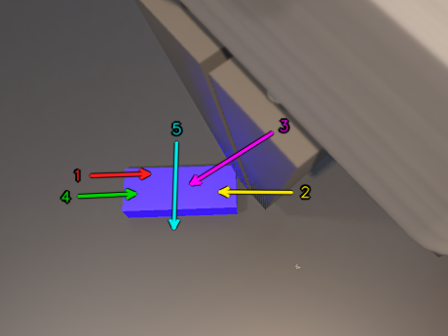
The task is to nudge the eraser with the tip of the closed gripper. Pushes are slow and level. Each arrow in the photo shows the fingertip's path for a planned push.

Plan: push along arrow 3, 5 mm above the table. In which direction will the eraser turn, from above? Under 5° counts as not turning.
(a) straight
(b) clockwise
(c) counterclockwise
b
